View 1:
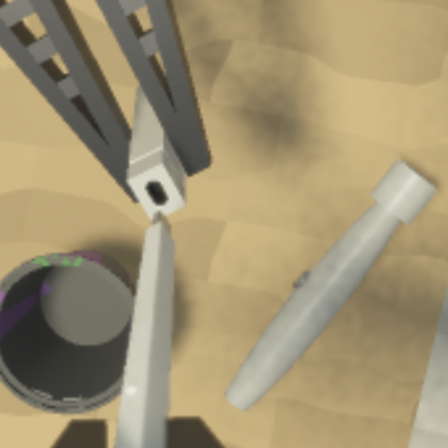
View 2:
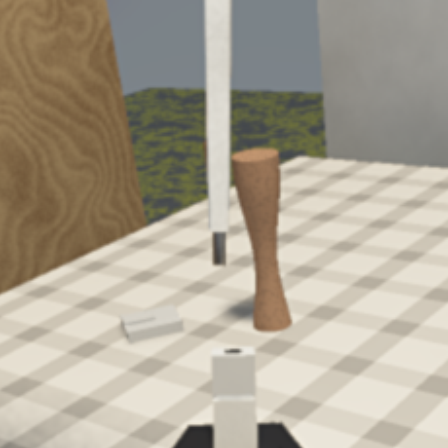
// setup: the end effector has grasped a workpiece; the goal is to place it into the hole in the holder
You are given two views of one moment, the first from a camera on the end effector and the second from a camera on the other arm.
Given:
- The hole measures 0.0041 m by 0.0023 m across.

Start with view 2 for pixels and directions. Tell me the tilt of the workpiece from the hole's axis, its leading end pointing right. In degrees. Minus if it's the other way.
-1.5
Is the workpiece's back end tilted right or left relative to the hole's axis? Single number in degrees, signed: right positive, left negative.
+1.5
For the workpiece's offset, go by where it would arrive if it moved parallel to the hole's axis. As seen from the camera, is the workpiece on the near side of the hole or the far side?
near
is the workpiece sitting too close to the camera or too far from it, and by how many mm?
too close to the camera, 0.6 mm
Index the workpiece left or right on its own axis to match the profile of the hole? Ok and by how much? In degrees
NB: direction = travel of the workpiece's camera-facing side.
Can't tell exactly from this view: somewhere between 25.0 deg left and 3.0 deg right. I'd look again from closer, or from another side.
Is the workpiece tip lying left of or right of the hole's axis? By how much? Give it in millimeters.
1.5 mm left
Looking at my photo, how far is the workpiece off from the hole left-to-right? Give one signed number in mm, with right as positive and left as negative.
-1.5 mm
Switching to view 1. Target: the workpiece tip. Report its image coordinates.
[162, 221]
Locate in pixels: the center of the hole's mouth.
[156, 193]
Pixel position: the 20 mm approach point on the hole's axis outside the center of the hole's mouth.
[153, 256]
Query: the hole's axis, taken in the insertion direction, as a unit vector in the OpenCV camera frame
[0.01, -0.62, 0.79]
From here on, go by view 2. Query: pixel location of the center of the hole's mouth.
[233, 351]
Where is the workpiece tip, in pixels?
[219, 265]
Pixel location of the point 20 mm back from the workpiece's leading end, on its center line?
[218, 109]
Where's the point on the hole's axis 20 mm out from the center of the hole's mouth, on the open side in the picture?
[228, 203]
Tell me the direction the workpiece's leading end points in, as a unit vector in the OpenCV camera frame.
[0.00, 0.97, 0.25]
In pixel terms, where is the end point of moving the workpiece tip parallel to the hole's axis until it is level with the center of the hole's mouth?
[222, 352]
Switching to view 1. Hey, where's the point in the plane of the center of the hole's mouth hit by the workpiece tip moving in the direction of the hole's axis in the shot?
[163, 185]
